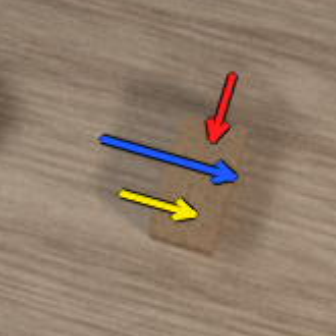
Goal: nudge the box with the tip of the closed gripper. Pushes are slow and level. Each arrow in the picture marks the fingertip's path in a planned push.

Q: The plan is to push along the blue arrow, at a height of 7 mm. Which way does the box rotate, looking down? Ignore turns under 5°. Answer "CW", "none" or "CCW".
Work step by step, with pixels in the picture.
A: The push goes from (103, 139) to (232, 176).
In the picture, it goes mostly right.
The center of mass is at (198, 186).
The push's line passes above the center of mass.
Pushing right, above the center of mass, turns it clockwise.
Answer: CW
